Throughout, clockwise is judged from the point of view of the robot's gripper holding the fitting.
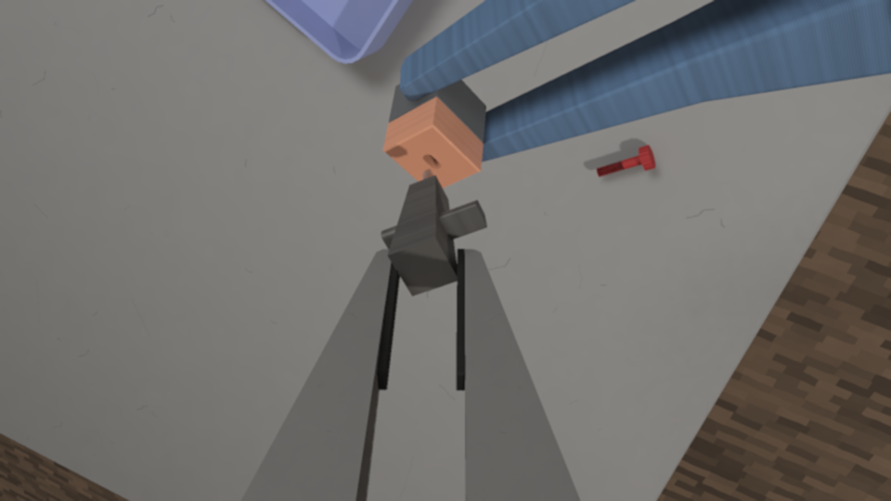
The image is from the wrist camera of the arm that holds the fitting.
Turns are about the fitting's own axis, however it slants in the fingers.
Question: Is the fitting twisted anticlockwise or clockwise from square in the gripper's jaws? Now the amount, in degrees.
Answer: Anticlockwise, 24 degrees

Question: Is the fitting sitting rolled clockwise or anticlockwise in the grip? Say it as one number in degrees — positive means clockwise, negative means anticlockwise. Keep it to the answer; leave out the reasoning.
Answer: -24
